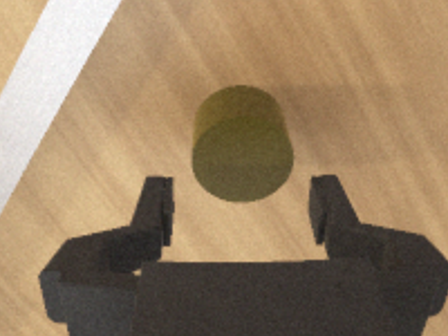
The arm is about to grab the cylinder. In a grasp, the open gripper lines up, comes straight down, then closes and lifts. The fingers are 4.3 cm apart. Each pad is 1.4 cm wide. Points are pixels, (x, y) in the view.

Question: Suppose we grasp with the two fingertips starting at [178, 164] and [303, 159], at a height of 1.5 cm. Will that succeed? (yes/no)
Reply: yes
